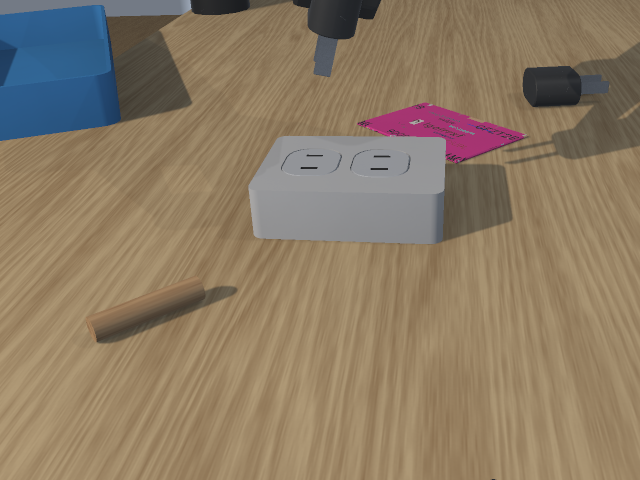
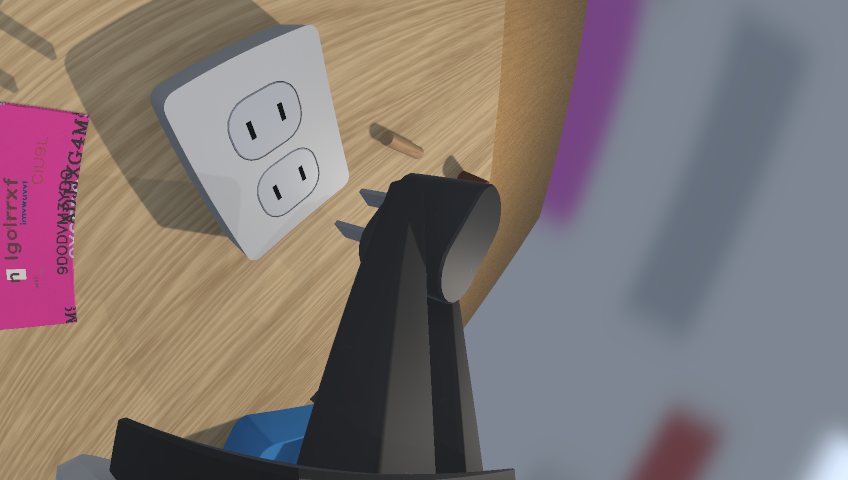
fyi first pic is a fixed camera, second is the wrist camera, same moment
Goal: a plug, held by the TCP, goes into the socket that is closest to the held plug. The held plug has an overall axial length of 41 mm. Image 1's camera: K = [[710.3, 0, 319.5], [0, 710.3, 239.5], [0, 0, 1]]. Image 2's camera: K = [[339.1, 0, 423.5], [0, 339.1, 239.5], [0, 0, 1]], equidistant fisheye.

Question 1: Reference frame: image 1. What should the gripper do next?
Swing the plug's tail end 14° left and 7° away from the camera, pivoting on its tip. Turn it 10° clockwise, as seen from its tail end. Shift the plug 5.9 mm left. Then guide it straight in.

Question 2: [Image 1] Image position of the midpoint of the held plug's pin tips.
(321, 68)

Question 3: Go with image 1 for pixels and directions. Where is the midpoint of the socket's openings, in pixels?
(311, 161)

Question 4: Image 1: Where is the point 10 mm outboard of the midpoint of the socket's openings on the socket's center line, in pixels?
(310, 138)

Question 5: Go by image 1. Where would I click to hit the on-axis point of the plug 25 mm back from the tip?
(334, 2)

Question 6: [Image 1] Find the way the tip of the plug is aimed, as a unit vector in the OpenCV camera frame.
[-0.19, 0.80, 0.56]

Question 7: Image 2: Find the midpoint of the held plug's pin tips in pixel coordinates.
(352, 212)

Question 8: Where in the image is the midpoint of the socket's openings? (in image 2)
(289, 182)

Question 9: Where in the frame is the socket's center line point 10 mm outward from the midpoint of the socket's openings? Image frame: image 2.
(305, 192)

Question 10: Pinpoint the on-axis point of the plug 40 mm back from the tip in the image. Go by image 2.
(470, 241)

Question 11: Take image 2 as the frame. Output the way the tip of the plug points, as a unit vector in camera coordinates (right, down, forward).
[-0.80, -0.22, 0.55]

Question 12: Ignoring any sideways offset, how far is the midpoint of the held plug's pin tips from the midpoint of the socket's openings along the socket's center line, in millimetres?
37.3 mm

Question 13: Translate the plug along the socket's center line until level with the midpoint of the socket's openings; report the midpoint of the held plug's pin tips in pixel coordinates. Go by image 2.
(283, 172)

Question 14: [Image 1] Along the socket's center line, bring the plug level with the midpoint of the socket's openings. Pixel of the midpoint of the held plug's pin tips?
(326, 160)
